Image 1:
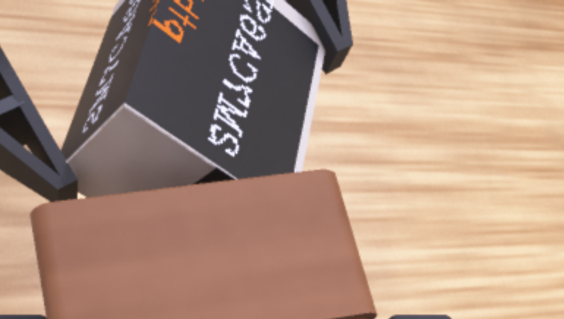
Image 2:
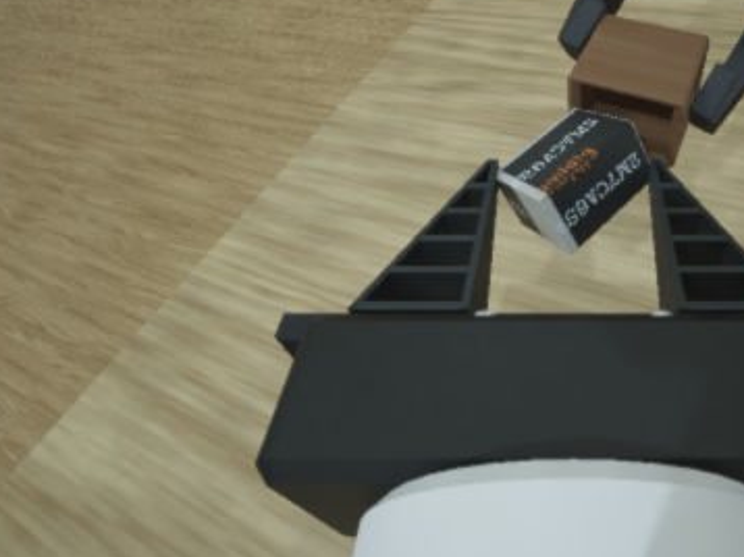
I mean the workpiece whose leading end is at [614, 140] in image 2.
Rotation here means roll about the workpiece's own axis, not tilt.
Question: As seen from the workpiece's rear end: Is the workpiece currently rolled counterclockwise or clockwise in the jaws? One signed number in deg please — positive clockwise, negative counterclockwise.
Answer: -35
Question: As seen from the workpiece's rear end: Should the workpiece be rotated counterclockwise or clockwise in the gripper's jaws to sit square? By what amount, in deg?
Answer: clockwise, 35 deg
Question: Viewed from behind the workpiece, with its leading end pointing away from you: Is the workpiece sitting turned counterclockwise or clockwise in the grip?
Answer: counterclockwise
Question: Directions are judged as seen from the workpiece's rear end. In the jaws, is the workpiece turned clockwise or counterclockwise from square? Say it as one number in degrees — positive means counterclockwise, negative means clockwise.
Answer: +35
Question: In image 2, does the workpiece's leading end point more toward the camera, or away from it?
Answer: away
